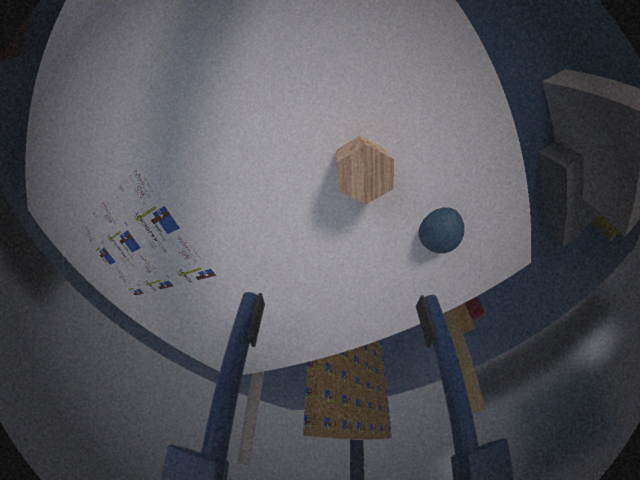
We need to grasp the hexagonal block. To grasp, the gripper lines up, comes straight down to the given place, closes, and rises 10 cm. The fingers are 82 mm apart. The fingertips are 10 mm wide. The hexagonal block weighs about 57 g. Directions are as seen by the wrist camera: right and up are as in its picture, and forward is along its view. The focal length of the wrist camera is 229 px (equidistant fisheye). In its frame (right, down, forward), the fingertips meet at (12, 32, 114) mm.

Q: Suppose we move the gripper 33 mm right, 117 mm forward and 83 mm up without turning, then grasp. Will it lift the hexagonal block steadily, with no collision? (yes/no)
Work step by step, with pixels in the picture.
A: Open fingertips: (323, 189) and (400, 192)
Their height above the table: 21 mm
Way in: clear.
The fingers overlap it by 22 mm from their tips.
They meet a corner or a slope.
That's too steep for friction to hold.
Answer: no
